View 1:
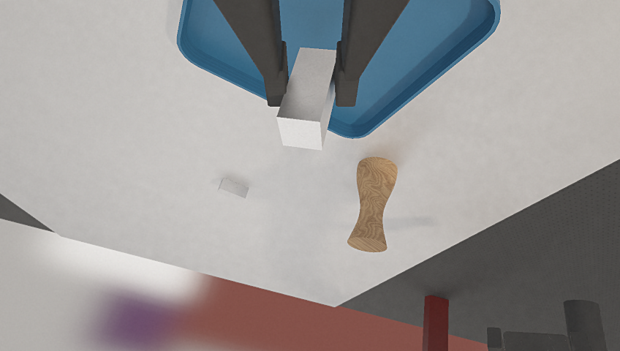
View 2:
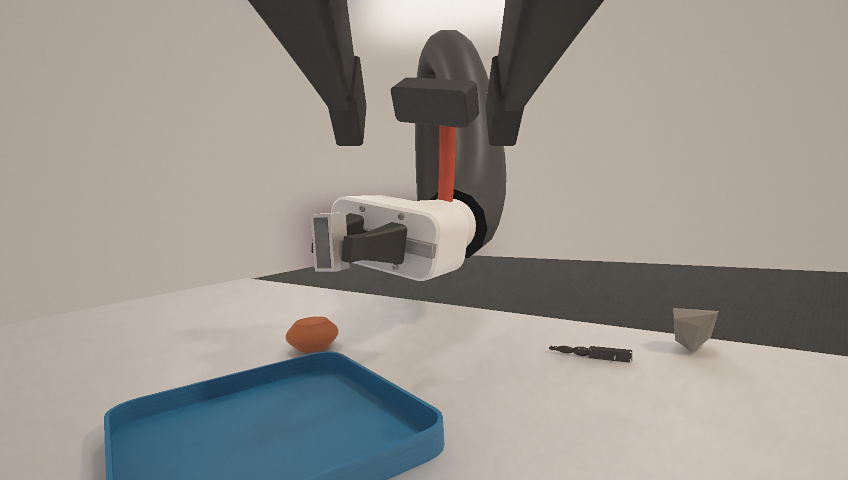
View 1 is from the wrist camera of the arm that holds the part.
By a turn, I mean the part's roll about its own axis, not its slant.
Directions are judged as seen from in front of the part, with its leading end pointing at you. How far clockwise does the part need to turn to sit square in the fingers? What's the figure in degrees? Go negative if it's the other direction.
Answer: 12
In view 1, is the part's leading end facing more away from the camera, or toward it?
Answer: away
